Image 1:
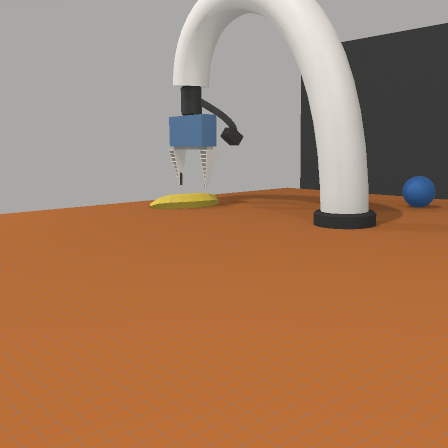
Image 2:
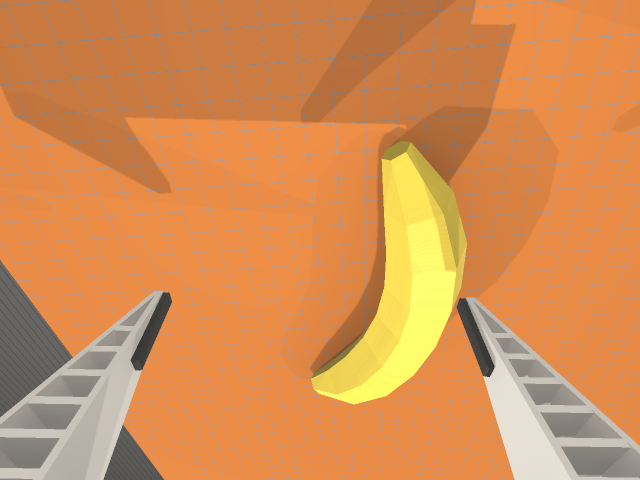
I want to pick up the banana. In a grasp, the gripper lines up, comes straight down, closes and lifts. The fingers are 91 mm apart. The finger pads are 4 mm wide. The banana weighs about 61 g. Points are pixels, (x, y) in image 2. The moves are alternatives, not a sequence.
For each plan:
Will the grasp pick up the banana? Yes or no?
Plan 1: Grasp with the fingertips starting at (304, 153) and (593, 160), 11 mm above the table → No
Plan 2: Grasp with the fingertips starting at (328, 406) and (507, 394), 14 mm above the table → No
